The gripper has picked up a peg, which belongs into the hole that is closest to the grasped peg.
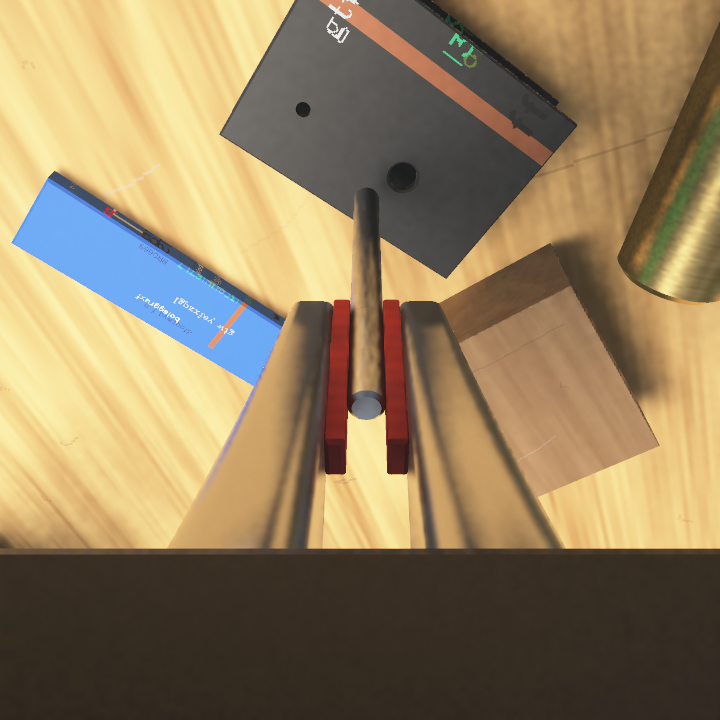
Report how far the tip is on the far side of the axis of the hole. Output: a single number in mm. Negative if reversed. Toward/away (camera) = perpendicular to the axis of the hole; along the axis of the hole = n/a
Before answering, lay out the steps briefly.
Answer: Tip at (366, 198), hole at (403, 177)
Gap along the axis ≈ 8.4 mm
Pushed straight in, it lands at (366, 181)
Its miss has a component of 1.6 px away from the camera
Scale that way ≈ 4.8 px/mm
Offset = 1.6 / 4.8 = 0.3 mm
Answer: 0.3

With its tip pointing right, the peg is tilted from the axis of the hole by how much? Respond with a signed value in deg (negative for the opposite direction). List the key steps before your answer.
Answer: Tip at (366, 198)
50 mm back along its center line: (366, 351)
If it were straight, that would be at (366, 345)
The difference has a component of 0.6 px left
At about 7.51 px/mm, that's 0.6 / 7.51 = 0.1 mm
Its rear end leans asin(0.1 / 50) = 0° that way
Answer: 0

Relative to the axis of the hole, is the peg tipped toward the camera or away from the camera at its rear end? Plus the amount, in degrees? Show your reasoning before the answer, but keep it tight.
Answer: If it were straight, the peg would be seen about 22° from end-on
It's seen about 24° from end-on
Its rear end leans 24 - 22 = 2° away from the camera, so its tip points toward the camera
Answer: 2° away

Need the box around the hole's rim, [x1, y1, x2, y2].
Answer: [389, 163, 417, 191]

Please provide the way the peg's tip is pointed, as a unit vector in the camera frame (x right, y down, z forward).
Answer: [0.00, -0.59, 0.81]

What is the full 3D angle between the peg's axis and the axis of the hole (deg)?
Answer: 1

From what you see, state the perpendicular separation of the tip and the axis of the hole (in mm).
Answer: 7.4
